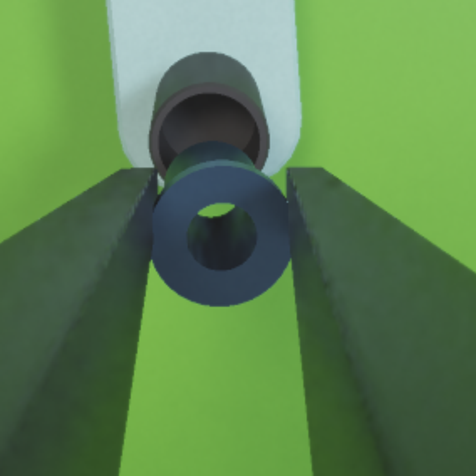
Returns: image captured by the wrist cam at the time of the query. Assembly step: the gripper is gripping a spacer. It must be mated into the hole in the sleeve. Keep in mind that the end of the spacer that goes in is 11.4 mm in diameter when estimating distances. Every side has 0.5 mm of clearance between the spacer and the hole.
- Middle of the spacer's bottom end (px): (211, 187)
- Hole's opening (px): (209, 142)
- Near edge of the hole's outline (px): (207, 92)
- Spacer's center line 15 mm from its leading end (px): (220, 231)
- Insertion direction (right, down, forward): [-0.04, -0.16, 0.99]

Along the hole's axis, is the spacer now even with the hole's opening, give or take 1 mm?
No
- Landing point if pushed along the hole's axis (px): (211, 178)
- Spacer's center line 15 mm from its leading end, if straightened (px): (213, 230)

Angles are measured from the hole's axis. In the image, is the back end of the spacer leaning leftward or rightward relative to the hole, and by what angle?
Rightward, 3°

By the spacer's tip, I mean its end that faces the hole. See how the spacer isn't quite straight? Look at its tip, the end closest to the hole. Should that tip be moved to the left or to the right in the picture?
Right

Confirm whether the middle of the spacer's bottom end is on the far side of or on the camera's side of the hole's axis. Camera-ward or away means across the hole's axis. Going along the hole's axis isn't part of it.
Far side

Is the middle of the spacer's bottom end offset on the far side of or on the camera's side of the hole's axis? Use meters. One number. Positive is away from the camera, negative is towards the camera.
+0.0045
